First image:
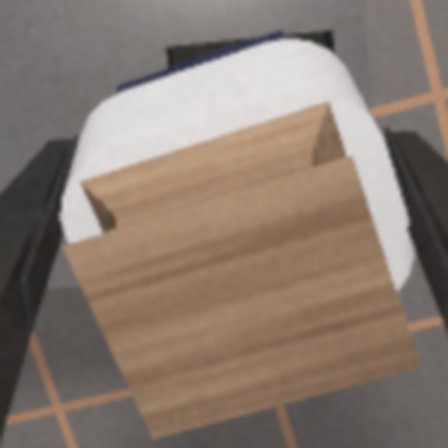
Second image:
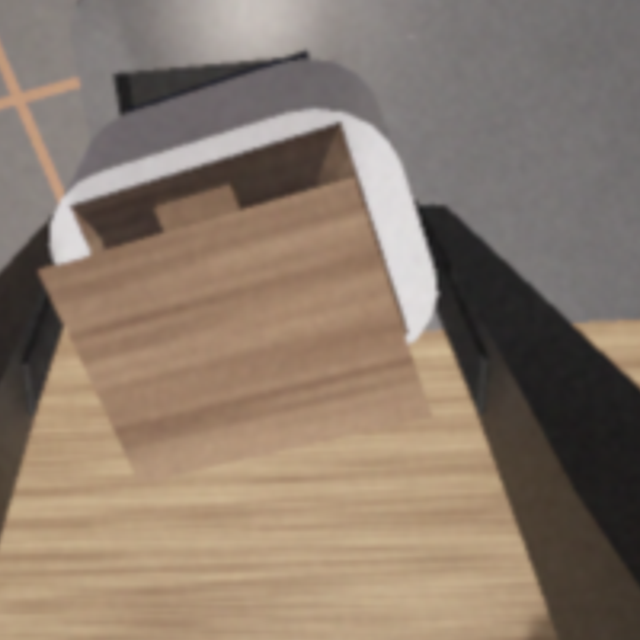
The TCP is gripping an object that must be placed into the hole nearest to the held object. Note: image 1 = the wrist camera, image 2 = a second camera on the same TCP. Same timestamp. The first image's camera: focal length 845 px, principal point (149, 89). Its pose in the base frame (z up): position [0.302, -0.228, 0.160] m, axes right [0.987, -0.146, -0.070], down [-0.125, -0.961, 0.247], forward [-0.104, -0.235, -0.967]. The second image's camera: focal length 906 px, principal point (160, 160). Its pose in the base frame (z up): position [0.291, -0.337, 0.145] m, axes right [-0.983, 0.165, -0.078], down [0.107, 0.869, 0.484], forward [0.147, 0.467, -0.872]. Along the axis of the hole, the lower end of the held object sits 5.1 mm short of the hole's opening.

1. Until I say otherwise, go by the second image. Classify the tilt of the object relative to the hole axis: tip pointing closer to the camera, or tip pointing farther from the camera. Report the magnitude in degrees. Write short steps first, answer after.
If it were straight, the object would be seen about 29° from end-on
It's seen about 22° from end-on
Its tail end leans 29 - 22 = 7° closer to the camera, so its tip points farther from the camera
=> Farther, 7°

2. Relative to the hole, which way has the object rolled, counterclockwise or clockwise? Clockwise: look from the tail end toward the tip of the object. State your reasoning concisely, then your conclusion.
Across its tip, its midline runs from (165, 184) to (330, 133)
Matched to the hole, that would run from (160, 165) to (334, 153)
So it's rolled about 14° counterclockwise
=> Counterclockwise

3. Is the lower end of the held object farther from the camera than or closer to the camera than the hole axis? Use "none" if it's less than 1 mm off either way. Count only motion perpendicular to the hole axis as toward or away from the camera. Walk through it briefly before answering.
The second image: tip at (246, 159), hole at (213, 146)
The first image: tip at (226, 129), hole at (255, 118)
Let g be the gap along the axis, d the offset away from the second image's camera, and s the offset to the right in the second image
s ≈ 5.2 mm
In the second image it looks 1.7 mm out along the axis: 0.47 g + 0.88 d - 0.03 s = 1.7
In the first image it looks 1.0 mm out along the axis: 0.28 g - 0.94 d - 0.2 s = 1.0
Solving: g = 5.1 mm, d = -0.6 mm
=> none

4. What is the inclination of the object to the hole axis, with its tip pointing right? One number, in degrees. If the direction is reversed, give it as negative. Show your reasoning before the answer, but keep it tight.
Tip at (246, 159)
50 mm back along its center line: (237, 341)
If it were straight, that would be at (248, 386)
The difference has a component of 13.2 px left
At about 9.54 px/mm, that's 13.2 / 9.54 = 1.4 mm
Its tail end leans asin(1.4 / 50) = 2° that way, so its tip points right
=> 2

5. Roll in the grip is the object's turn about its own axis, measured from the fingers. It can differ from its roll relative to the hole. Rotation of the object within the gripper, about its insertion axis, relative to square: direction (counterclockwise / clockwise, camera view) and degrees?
counterclockwise, 17°

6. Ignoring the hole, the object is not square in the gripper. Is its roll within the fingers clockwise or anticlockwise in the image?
Anticlockwise

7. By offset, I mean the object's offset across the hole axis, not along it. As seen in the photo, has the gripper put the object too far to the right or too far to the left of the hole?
It has put it too far to the right.

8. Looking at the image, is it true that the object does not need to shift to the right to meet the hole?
Yes
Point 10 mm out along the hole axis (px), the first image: (258, 135)
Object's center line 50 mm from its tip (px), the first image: (245, 305)
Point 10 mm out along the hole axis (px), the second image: (211, 177)
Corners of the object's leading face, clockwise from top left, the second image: (134, 108), (303, 52), (355, 209), (194, 255)
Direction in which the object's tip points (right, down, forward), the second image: [0.11, -0.38, 0.92]
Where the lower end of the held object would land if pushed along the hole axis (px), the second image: (246, 144)
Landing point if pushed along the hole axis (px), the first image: (225, 120)

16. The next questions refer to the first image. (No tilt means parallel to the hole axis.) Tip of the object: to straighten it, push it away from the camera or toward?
Away

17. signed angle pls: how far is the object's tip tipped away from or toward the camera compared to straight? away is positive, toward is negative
-7°
